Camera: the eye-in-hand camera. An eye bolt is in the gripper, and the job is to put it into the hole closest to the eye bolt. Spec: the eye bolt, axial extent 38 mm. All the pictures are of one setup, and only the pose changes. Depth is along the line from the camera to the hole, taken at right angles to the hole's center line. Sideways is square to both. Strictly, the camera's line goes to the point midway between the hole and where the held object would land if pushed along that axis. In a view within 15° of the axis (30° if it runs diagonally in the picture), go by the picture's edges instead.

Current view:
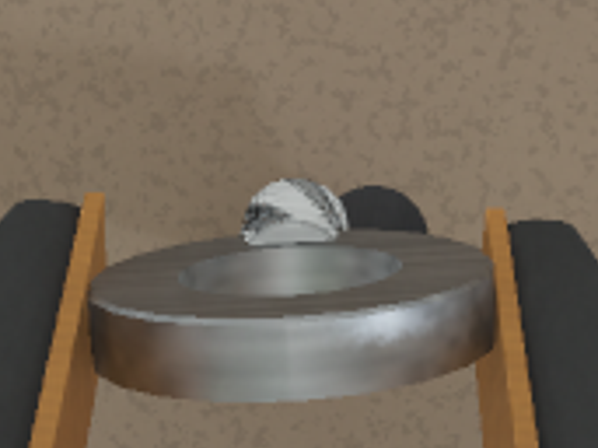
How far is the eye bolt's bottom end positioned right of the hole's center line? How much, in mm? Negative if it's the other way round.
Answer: -5.8
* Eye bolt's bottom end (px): (295, 228)
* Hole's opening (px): (373, 240)
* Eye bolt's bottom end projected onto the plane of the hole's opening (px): (295, 228)
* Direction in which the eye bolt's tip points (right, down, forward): [-0.02, -0.25, 0.97]

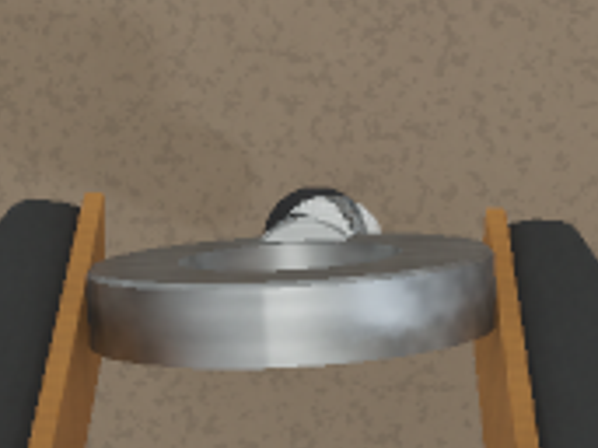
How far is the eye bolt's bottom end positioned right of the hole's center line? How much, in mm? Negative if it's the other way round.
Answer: 1.2
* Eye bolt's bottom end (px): (331, 247)
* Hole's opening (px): (316, 238)
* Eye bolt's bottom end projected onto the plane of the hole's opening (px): (332, 225)
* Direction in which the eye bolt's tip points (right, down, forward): [0.09, -0.16, 0.98]

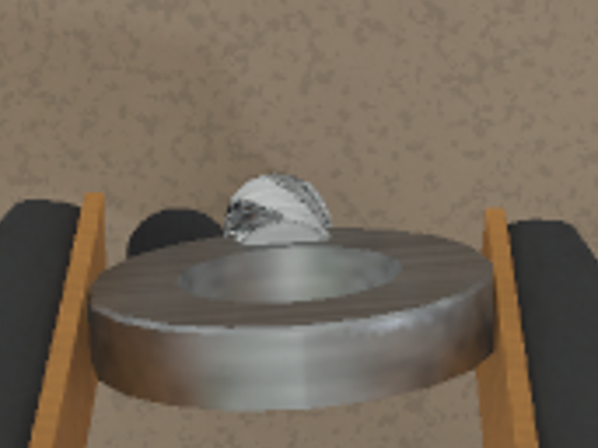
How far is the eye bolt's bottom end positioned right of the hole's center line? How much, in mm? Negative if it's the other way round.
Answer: 7.3
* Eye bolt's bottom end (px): (276, 224)
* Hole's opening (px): (180, 261)
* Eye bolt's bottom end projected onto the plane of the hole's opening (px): (277, 217)
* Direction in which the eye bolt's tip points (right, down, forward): [-0.07, -0.27, 0.96]

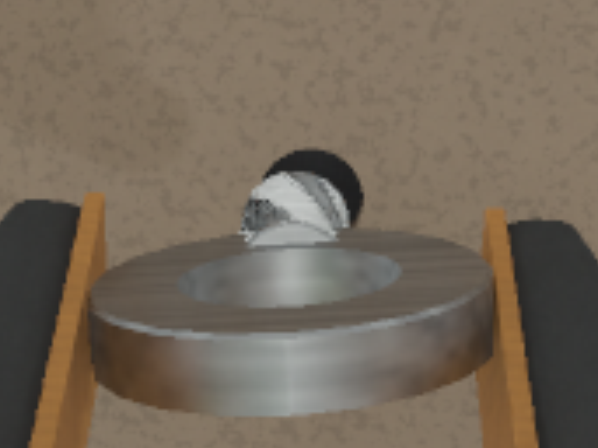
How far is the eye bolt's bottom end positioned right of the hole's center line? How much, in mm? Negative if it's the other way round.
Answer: -1.1
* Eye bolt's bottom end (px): (295, 221)
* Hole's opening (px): (310, 199)
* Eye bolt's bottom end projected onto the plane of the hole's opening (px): (296, 180)
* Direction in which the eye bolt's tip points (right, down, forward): [-0.02, -0.29, 0.96]

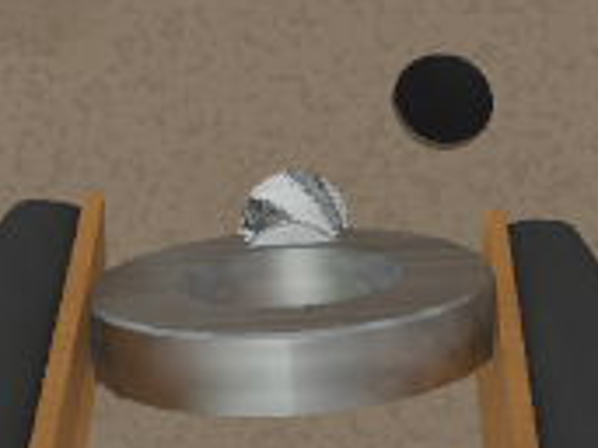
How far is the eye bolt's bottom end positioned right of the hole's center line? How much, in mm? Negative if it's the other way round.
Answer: -7.1
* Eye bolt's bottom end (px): (295, 221)
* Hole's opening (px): (442, 102)
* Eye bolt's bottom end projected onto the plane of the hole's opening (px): (338, 127)
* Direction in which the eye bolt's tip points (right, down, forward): [-0.02, -0.29, 0.96]

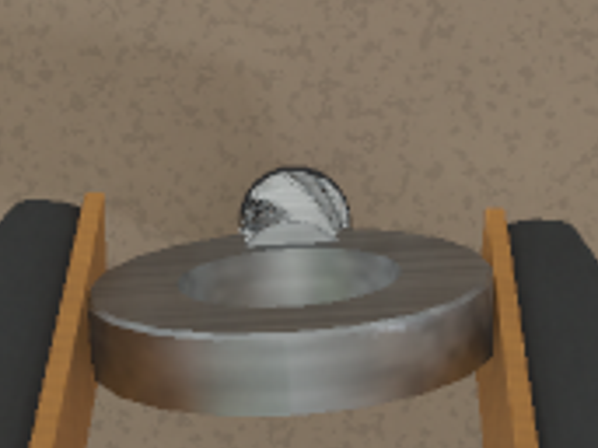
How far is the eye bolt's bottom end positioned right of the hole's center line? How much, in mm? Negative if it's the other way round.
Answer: 0.0
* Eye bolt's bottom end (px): (295, 221)
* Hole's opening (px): (295, 220)
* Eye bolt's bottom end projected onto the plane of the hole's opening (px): (295, 220)
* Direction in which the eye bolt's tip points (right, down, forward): [-0.02, -0.29, 0.96]

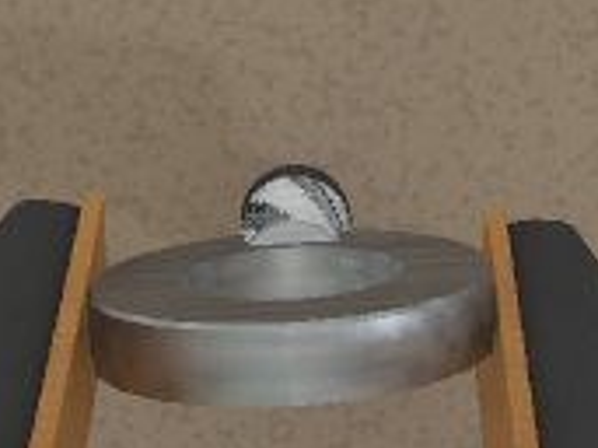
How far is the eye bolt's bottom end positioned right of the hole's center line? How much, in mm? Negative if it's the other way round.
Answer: 0.0
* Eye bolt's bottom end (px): (295, 226)
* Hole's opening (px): (295, 218)
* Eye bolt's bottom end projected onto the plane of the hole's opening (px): (295, 219)
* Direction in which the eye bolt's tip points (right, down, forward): [-0.02, -0.26, 0.96]

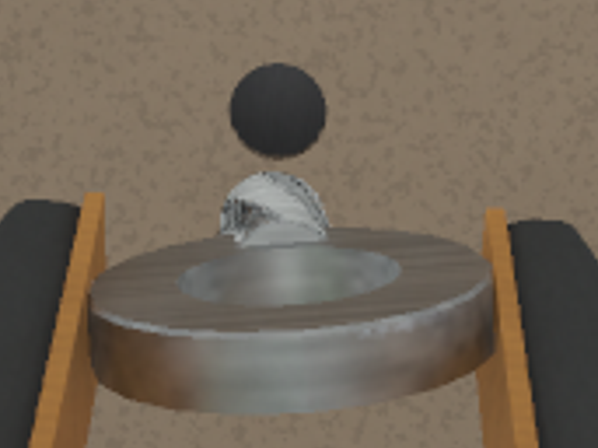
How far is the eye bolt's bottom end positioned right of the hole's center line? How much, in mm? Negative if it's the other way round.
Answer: -0.1
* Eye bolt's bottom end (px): (271, 221)
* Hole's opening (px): (277, 112)
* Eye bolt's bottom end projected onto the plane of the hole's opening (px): (277, 158)
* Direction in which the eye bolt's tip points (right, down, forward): [-0.08, -0.28, 0.96]
